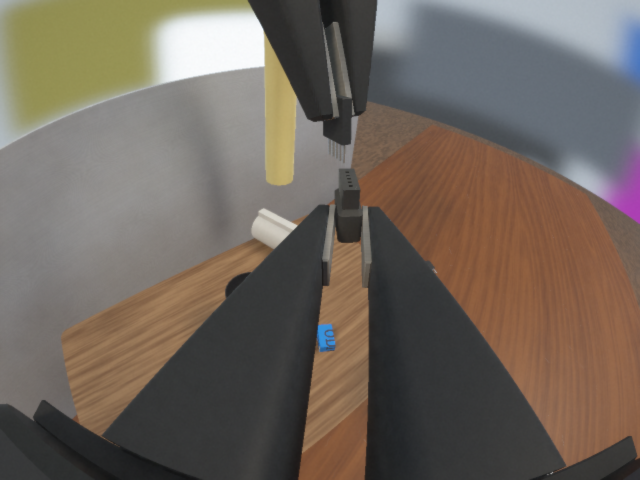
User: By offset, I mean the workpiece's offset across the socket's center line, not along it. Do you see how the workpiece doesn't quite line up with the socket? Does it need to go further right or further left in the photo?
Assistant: It needs to go further right.

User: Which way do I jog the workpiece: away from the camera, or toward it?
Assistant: toward

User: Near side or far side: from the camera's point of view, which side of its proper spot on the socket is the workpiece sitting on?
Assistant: Far side

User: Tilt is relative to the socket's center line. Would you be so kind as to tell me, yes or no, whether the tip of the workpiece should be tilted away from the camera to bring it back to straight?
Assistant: Yes

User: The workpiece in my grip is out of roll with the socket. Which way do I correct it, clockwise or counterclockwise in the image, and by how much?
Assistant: Clockwise, by 25°.

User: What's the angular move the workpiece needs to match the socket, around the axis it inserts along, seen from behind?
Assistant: 25 degrees clockwise

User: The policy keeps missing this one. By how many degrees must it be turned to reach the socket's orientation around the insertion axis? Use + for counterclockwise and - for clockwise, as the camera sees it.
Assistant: -25°
